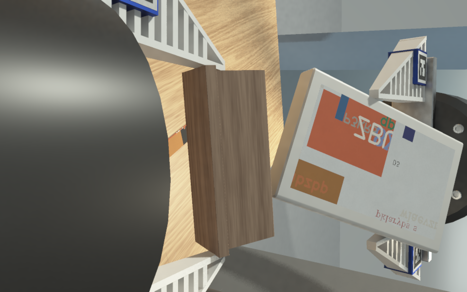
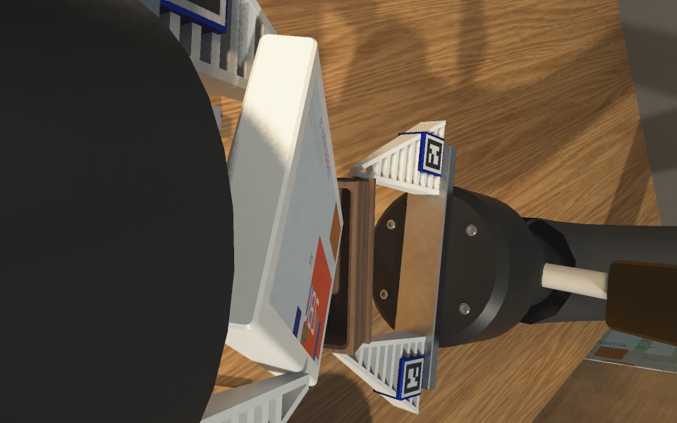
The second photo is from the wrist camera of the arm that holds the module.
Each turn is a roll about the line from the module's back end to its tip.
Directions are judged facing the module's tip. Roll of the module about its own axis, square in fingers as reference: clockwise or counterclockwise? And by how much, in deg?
counterclockwise, 5.1 degrees
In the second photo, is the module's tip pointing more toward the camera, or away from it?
away
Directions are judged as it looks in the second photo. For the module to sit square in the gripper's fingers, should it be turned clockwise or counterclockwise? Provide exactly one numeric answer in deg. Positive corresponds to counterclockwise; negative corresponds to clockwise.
5.1
